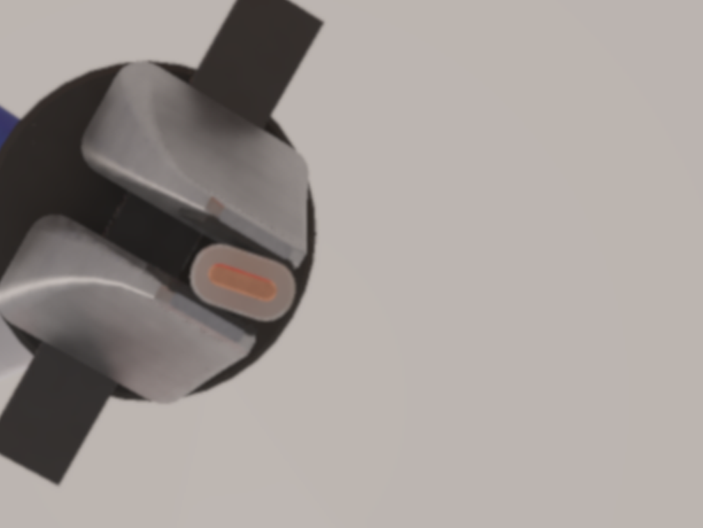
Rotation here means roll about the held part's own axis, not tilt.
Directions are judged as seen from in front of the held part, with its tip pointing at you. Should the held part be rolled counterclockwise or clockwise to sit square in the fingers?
Clockwise
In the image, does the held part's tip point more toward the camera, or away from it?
Toward
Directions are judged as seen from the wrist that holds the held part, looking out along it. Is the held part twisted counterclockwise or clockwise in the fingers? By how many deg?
11° clockwise
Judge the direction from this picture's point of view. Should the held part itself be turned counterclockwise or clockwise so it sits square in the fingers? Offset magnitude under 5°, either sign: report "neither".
Clockwise
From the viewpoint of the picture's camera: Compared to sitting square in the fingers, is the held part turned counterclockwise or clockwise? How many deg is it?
11° counterclockwise
